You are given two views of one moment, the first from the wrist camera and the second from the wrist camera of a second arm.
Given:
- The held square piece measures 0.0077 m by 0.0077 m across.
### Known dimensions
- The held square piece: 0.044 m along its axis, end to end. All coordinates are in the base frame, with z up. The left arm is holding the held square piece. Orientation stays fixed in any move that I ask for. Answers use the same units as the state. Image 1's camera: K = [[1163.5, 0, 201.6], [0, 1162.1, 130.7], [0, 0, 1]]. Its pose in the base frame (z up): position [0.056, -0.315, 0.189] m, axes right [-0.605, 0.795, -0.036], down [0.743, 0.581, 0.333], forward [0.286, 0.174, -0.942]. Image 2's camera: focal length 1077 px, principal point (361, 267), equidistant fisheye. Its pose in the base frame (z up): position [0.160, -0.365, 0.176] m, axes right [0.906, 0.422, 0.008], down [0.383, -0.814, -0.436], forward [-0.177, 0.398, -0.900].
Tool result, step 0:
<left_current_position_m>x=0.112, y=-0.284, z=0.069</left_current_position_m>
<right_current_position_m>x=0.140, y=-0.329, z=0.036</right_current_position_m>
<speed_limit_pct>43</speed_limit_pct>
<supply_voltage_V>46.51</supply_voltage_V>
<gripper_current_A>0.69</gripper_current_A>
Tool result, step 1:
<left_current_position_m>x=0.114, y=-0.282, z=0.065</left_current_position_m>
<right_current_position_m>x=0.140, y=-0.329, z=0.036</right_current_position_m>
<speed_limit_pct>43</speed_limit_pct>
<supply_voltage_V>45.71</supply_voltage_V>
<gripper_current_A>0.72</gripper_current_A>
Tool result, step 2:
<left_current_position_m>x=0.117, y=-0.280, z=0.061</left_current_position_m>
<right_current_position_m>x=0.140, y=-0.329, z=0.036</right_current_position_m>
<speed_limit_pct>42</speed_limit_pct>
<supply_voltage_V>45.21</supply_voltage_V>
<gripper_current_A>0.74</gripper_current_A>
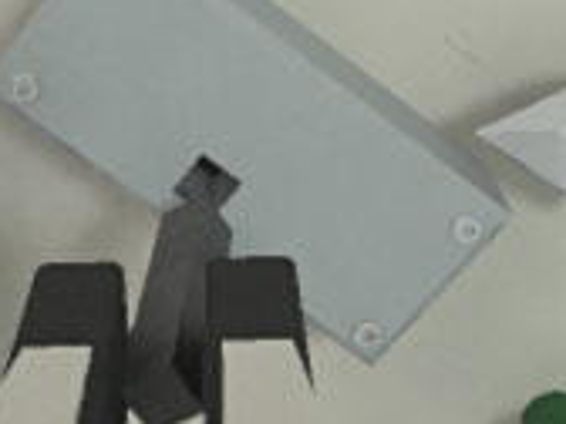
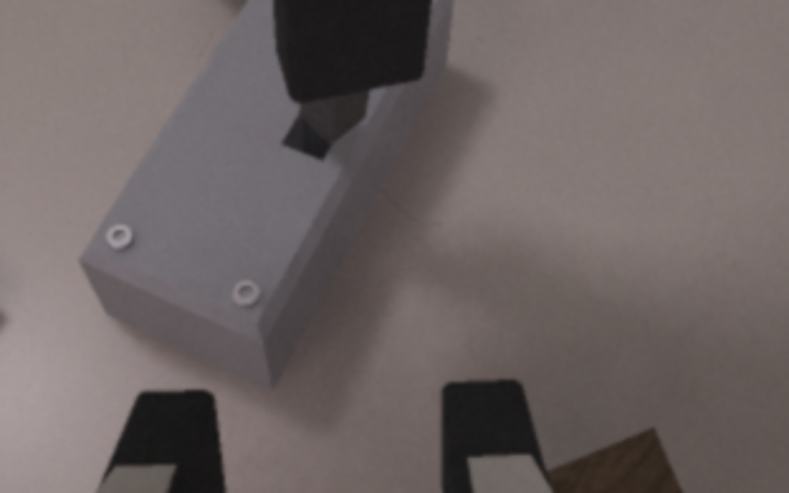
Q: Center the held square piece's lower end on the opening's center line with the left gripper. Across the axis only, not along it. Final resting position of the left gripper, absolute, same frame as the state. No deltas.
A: x=0.114, y=-0.281, z=0.061

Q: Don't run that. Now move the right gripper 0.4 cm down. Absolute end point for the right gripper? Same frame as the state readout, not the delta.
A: x=0.140, y=-0.329, z=0.032
